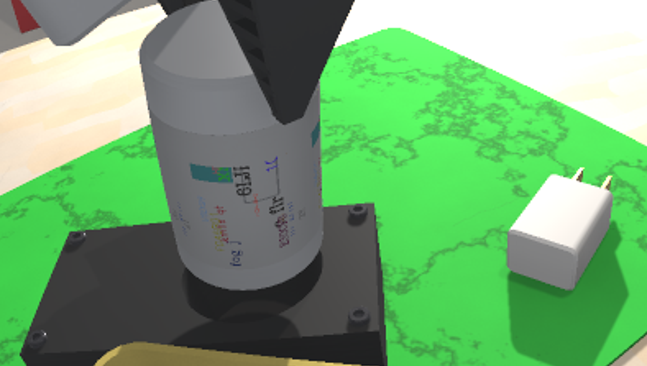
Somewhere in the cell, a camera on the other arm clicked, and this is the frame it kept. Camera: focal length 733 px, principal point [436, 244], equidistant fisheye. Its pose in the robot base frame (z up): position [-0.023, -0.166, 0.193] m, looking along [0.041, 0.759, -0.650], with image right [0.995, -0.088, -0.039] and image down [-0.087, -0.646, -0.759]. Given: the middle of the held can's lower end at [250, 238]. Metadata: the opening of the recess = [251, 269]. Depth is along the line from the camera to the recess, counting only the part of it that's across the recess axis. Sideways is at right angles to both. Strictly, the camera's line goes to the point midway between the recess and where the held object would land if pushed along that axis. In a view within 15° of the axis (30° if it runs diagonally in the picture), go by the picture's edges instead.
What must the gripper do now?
Swing the held can's rear end 5° to the left and 7° away from the viewer, pivoting on its lower end. Shift the held can 2 mm to the left and 3 mm away from the viewer. Then slide it straight in.
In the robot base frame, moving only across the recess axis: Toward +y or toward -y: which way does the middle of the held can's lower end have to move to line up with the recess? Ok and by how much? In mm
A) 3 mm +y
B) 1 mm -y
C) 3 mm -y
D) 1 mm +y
A
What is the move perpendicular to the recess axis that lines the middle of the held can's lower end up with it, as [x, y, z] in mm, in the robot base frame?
[-3.1, 2.5, 0.0]
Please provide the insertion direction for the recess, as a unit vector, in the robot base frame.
[0.00, 0.00, -1.00]
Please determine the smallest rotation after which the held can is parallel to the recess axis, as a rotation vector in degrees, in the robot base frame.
[-6, -7, 0]
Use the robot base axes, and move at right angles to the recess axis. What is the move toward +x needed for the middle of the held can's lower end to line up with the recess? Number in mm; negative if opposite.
-3
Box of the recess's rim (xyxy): [181, 223, 322, 323]
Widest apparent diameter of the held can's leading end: 132 px
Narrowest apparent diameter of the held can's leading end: 94 px
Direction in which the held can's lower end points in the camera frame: [-0.09, 0.70, 0.71]
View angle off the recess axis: 50°
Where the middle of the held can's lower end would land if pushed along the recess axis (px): [259, 274]
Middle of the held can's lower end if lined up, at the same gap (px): [241, 234]
